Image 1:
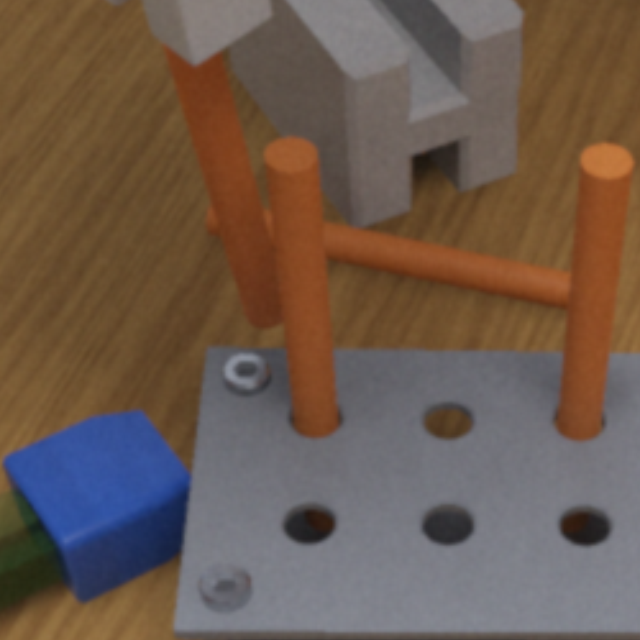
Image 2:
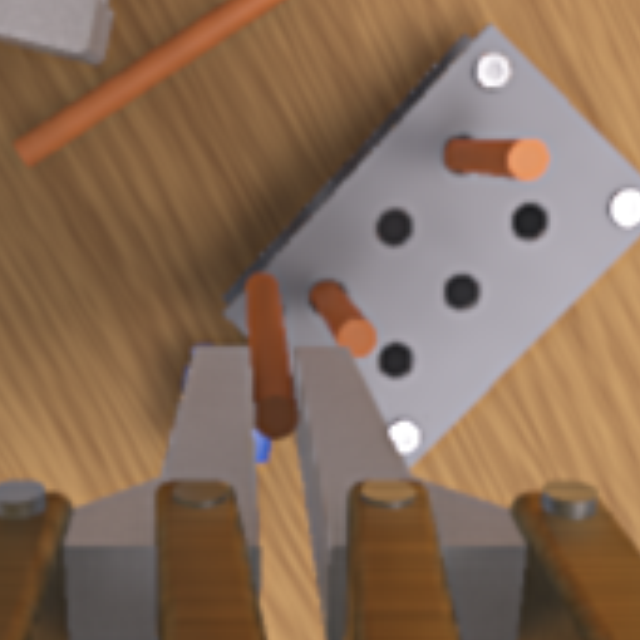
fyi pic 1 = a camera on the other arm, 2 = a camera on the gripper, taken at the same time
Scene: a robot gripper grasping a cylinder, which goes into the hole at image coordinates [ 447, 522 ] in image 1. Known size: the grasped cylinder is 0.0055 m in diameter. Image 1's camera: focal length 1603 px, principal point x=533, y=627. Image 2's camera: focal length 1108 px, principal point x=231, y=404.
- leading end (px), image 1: x=267, y=311
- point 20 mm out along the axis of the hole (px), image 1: x=448, y=410
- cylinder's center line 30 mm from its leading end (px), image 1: x=214, y=127
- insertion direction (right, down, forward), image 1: [-0.05, 0.56, 0.83]
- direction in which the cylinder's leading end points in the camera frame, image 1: [0.05, 0.50, 0.87]
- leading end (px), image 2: x=262, y=288
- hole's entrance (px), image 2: x=461, y=292
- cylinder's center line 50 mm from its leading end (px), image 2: x=272, y=387
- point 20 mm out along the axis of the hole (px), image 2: x=489, y=309
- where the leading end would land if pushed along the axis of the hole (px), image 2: x=260, y=282
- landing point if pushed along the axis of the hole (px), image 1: x=272, y=354
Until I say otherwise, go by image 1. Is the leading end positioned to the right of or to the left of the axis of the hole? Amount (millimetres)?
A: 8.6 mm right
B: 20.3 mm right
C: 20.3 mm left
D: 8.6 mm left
C
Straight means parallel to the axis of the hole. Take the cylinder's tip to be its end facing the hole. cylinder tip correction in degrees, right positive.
-6.0
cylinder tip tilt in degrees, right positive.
6.0
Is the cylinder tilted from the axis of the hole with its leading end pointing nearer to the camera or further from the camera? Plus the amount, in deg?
further, 3.6°
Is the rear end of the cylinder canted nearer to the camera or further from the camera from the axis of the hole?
nearer
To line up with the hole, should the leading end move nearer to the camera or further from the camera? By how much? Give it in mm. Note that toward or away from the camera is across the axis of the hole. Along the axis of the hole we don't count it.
nearer, 29.0 mm
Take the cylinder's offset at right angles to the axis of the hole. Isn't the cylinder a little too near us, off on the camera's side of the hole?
No
